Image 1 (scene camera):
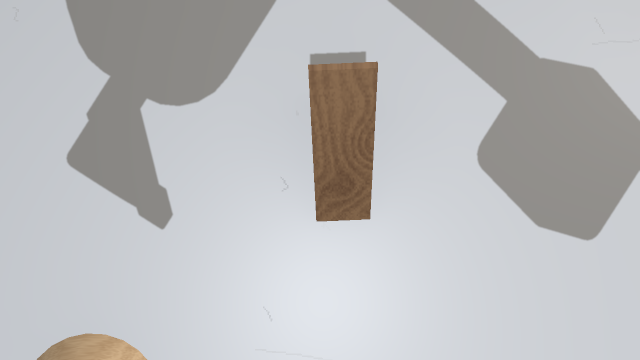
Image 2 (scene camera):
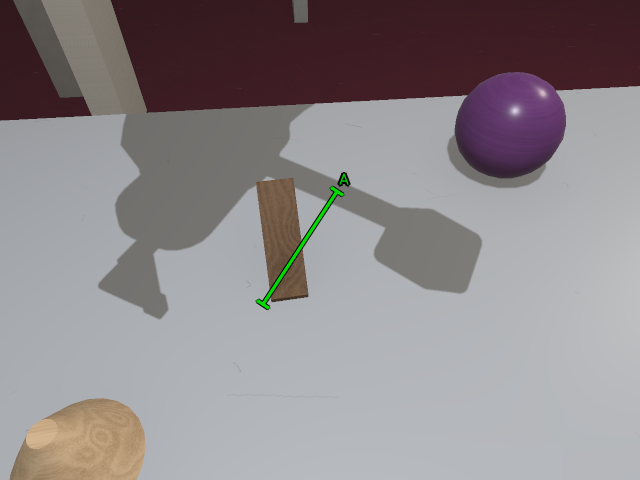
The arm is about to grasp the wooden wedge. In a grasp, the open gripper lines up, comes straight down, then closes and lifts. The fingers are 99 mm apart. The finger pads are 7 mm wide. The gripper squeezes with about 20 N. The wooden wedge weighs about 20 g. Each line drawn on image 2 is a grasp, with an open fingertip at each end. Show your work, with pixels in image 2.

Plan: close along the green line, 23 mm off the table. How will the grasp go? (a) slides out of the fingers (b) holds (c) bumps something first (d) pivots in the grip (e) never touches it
Open fingertips: [263, 304] and [337, 191]
Way in: clear.
The fingers overlap it by 4 mm from their tips.
They meet a corner or a slope.
That's too steep for friction to hold.
Answer: a
